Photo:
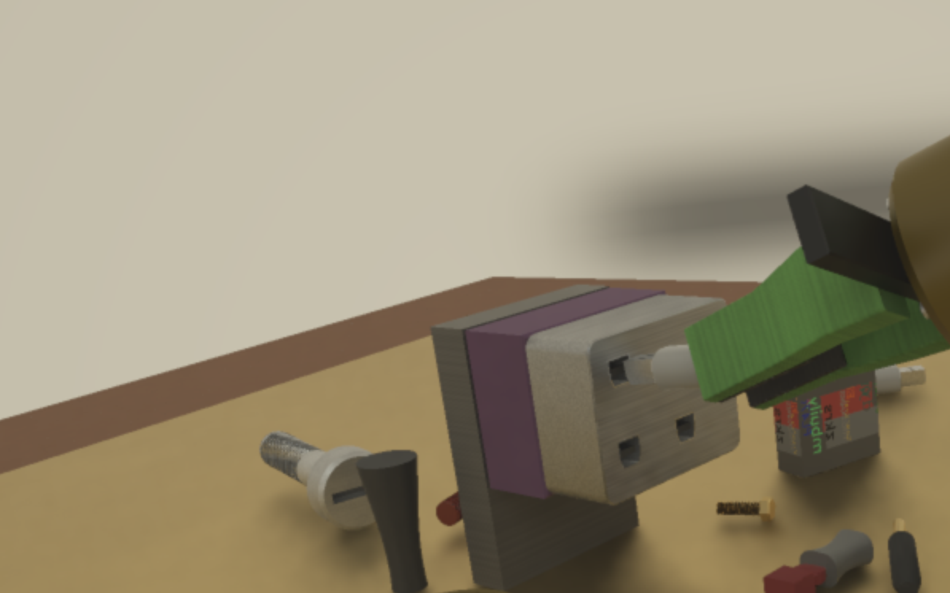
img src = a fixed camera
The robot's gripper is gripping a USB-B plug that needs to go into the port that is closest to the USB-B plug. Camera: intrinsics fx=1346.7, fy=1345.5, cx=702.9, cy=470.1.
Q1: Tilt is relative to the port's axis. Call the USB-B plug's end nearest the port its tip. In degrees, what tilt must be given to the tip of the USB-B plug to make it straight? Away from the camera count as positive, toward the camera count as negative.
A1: +3.6°

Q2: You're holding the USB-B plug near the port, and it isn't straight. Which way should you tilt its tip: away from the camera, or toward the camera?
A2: away

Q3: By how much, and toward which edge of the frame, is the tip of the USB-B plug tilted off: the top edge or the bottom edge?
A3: 7.6° toward the bottom edge

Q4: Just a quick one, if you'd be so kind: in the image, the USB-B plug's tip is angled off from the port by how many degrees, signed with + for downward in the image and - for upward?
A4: +7.6°

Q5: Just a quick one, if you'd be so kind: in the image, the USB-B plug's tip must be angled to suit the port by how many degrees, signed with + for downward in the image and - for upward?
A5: -7.6°

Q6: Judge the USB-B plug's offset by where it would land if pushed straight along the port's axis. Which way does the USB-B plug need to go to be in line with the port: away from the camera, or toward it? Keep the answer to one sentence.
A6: It needs to go toward the camera.
